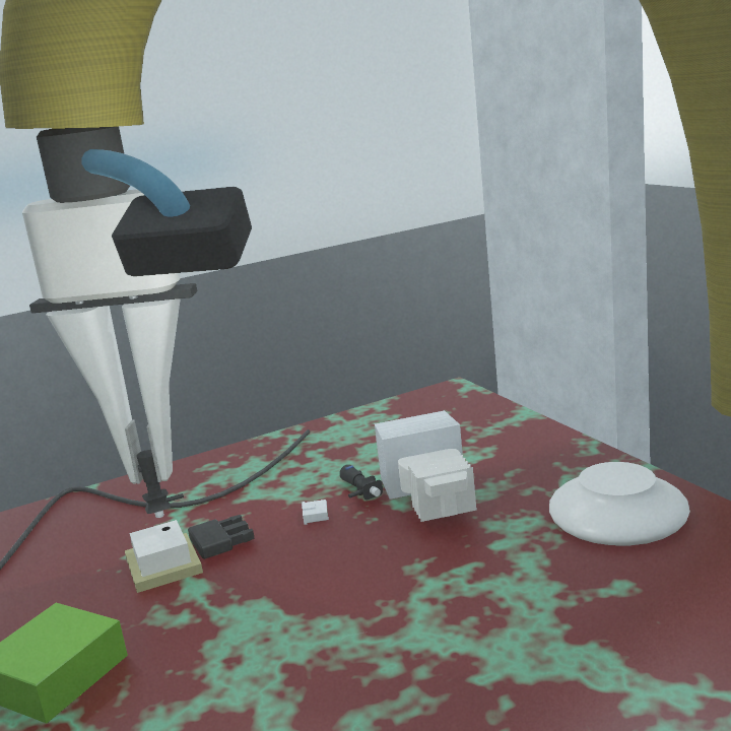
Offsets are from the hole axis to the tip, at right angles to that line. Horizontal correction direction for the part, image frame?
right
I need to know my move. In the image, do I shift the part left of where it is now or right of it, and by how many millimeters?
Right of it, 2.2 mm
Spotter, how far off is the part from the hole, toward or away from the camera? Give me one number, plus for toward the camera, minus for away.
-3.1 mm
